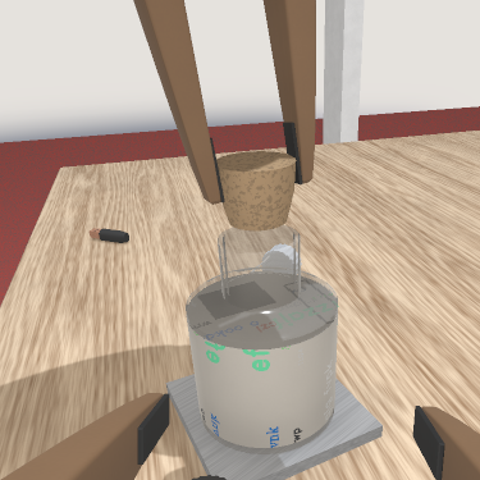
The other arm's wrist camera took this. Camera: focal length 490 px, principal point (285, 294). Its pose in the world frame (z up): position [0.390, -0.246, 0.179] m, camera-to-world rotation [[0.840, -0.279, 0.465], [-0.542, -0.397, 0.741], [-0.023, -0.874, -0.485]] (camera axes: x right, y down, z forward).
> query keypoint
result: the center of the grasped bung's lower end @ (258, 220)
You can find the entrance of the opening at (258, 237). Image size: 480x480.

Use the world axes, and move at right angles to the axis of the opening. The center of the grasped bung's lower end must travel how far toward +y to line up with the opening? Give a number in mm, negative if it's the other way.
0.0
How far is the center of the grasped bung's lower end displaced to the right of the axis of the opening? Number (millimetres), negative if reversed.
0.0
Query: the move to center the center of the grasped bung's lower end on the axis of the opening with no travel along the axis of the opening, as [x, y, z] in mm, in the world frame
[0.0, 0.0, 0.0]
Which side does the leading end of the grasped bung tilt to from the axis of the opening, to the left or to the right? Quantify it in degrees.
0 degrees
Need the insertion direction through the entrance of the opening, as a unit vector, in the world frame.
[0.00, 0.00, -1.00]
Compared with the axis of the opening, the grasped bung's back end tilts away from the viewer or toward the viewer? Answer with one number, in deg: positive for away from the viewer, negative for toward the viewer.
0
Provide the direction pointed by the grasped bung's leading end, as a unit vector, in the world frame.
[0.00, 0.00, -1.00]
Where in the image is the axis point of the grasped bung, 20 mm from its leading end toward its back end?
(255, 172)
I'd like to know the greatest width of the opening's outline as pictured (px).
72 px
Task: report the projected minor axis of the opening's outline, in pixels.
28 px
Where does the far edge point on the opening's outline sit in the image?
(258, 224)
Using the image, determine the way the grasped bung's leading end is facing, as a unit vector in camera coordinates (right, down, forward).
[0.02, 0.87, 0.48]
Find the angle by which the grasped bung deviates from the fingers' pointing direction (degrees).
9 degrees
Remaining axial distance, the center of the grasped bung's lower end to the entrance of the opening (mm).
7.7 mm
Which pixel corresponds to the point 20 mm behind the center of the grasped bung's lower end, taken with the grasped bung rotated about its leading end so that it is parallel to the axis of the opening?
(255, 172)
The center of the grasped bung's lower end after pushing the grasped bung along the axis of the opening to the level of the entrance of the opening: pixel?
(259, 237)
